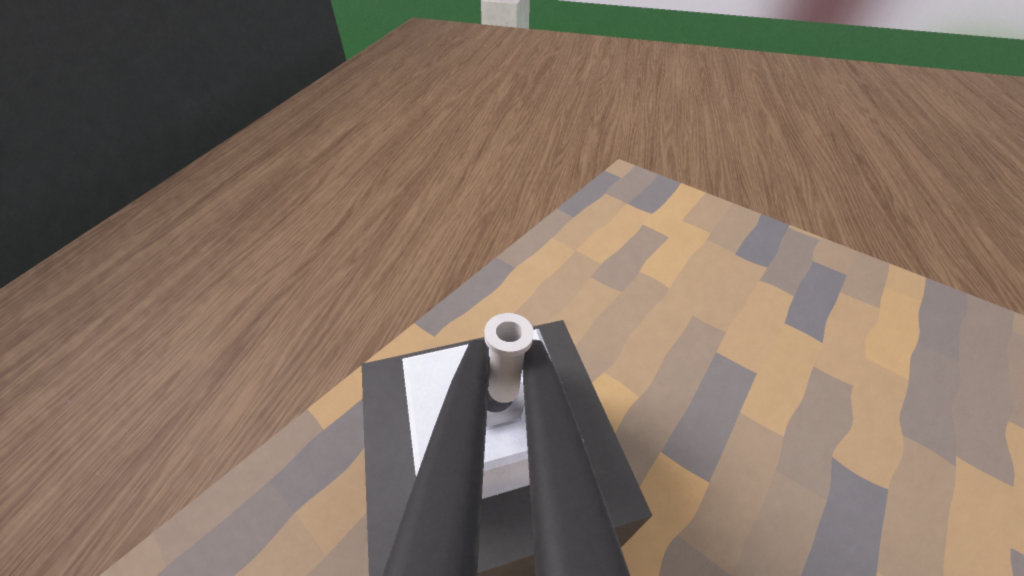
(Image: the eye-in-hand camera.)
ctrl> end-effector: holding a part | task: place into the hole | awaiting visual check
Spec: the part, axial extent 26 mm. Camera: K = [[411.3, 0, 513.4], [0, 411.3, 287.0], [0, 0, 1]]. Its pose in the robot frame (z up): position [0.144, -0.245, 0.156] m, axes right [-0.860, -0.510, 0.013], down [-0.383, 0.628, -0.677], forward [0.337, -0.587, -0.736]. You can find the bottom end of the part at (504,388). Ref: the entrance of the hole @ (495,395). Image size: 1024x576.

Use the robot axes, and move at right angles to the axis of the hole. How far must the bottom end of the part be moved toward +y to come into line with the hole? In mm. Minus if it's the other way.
0.6
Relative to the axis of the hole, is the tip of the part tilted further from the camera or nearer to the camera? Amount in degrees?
Nearer, 2.7°
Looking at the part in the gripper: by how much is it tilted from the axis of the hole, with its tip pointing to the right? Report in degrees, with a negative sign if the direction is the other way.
-3.1
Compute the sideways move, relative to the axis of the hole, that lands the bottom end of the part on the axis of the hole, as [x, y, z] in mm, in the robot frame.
[2.5, 0.6, 0.0]
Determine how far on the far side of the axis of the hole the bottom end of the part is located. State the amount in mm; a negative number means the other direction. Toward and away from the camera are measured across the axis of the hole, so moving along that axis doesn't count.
-0.8
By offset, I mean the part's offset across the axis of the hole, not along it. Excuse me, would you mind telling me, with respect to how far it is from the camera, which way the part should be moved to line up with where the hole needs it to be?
Farther from the camera
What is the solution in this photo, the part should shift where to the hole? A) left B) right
A
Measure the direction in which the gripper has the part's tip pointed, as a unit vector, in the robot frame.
[0.02, 0.07, -1.00]
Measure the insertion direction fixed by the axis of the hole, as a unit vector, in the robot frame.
[0.00, 0.00, -1.00]
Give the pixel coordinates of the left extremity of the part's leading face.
(488,388)
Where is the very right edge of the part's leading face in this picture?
(519,388)
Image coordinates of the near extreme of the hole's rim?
(496,412)
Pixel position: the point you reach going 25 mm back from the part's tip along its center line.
(509,333)
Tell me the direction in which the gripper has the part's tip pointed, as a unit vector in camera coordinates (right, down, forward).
[-0.07, 0.71, 0.70]
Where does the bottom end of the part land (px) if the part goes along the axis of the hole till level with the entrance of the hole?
(504,397)
